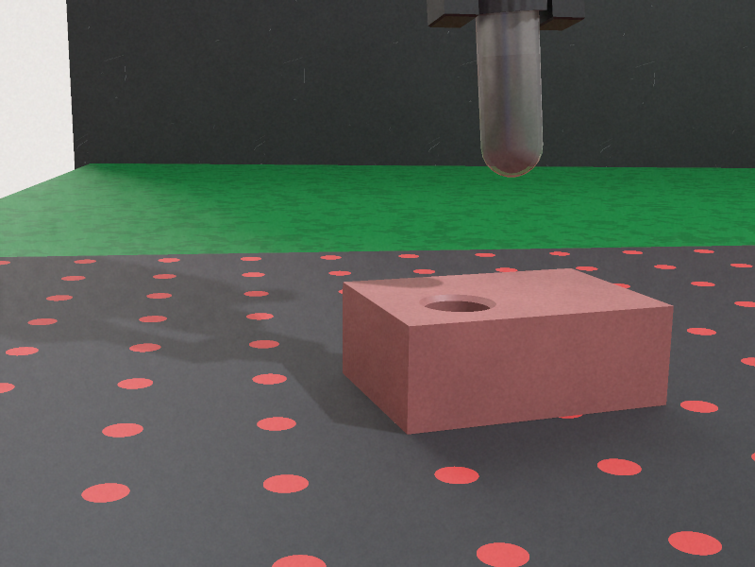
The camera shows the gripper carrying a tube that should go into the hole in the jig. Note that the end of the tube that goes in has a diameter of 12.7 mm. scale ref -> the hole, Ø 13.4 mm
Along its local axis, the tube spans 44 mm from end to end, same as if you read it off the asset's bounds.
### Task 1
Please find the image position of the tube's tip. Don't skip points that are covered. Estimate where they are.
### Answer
[512, 176]
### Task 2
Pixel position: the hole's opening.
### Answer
[457, 302]
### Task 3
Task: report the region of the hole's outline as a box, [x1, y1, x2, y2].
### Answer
[424, 295, 490, 310]
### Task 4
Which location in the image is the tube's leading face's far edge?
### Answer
[512, 175]
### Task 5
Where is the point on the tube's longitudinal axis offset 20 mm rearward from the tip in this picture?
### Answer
[509, 78]
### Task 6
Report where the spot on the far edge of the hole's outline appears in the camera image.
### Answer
[458, 295]
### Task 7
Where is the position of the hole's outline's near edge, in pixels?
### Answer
[456, 310]
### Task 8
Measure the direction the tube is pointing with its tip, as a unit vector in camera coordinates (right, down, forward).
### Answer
[0.07, 0.97, 0.22]
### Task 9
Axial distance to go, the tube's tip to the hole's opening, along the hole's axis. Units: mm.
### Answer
24.6 mm
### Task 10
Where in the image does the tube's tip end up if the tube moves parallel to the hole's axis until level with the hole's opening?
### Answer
[508, 292]
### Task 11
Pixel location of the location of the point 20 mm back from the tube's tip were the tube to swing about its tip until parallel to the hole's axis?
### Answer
[516, 77]
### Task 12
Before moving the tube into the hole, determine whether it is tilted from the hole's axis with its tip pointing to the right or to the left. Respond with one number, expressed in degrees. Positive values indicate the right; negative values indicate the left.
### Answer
+4
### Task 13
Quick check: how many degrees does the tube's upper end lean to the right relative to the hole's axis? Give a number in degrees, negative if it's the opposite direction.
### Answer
-4
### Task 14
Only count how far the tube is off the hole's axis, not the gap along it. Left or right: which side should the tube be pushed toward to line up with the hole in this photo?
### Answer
left
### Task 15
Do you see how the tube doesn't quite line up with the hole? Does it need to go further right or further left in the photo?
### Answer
It needs to go further left.
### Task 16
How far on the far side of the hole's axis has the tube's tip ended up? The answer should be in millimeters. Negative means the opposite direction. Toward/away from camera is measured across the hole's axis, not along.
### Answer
+11.7
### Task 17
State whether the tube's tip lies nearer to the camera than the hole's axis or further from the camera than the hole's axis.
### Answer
Further
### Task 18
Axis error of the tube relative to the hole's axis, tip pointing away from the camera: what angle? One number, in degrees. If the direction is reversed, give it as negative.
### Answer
+1
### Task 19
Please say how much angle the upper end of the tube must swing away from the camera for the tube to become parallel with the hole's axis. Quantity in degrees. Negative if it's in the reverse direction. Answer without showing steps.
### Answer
+1
